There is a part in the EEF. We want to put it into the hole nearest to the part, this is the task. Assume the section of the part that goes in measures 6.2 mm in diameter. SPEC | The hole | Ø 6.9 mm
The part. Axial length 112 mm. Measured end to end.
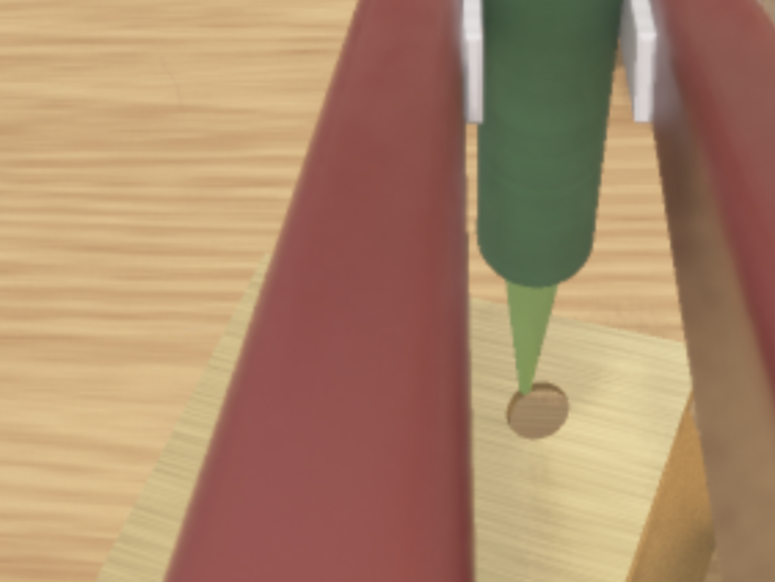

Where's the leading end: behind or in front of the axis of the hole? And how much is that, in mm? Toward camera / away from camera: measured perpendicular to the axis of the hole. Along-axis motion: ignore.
In front, 1.2 mm
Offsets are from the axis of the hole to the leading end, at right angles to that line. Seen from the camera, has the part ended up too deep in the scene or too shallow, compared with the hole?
Too shallow
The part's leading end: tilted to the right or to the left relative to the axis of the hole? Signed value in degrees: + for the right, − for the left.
-11
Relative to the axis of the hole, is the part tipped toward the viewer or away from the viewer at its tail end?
Toward
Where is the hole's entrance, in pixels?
(537, 410)
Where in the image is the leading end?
(524, 388)
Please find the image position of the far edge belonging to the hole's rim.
(526, 385)
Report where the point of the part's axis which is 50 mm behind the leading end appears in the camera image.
(541, 142)
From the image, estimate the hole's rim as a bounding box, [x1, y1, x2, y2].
[506, 381, 569, 439]
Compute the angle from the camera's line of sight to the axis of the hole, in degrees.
32°
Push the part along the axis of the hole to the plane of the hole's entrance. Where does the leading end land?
(539, 420)
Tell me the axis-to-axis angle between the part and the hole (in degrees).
16°
